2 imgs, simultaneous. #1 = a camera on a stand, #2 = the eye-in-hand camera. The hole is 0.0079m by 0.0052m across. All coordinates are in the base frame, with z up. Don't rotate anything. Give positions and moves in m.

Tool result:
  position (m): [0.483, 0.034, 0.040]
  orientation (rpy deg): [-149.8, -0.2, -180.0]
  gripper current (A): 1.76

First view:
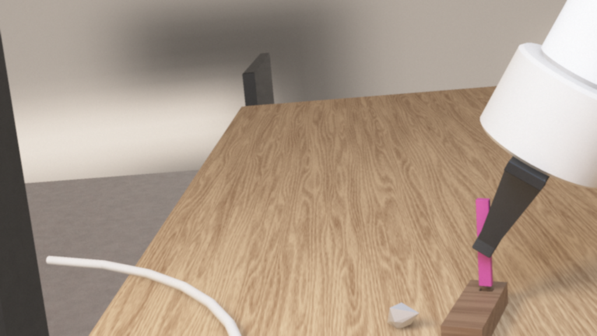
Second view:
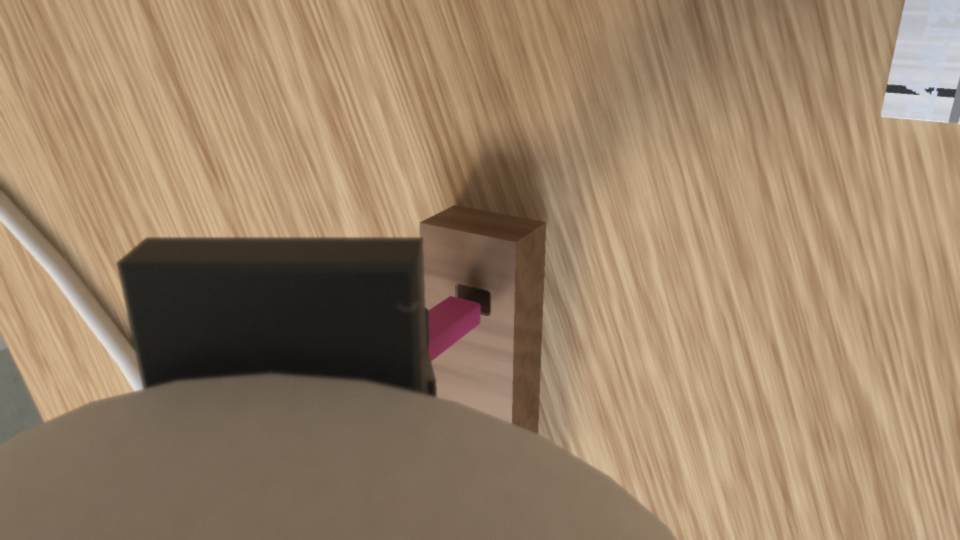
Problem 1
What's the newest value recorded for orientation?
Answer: [-149.8, -0.2, -180.0]
